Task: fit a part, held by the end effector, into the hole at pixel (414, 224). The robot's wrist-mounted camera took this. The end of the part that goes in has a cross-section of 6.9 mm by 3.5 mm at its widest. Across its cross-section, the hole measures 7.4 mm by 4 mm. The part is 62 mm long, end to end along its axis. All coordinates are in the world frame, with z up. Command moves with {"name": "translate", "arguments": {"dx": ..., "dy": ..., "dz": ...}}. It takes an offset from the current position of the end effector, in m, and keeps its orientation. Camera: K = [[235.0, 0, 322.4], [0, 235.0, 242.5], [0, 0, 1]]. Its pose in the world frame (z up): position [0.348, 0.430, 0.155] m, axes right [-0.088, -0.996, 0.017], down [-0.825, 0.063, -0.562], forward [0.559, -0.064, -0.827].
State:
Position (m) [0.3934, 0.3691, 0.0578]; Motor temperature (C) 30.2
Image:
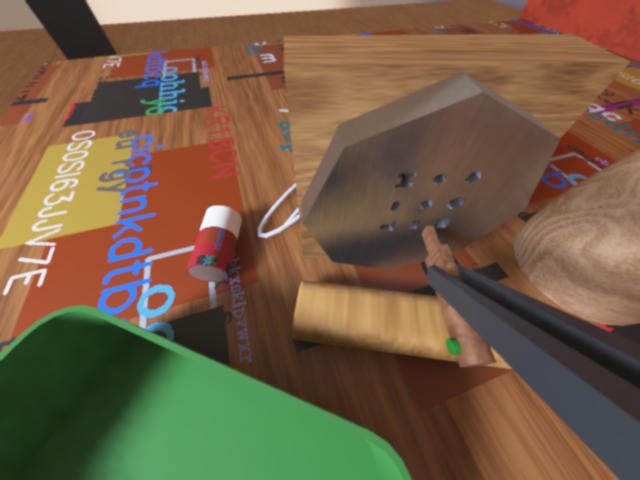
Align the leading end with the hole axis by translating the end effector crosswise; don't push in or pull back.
{"name": "translate", "arguments": {"dx": 0.0000, "dy": 0.0026, "dz": -0.0048}}
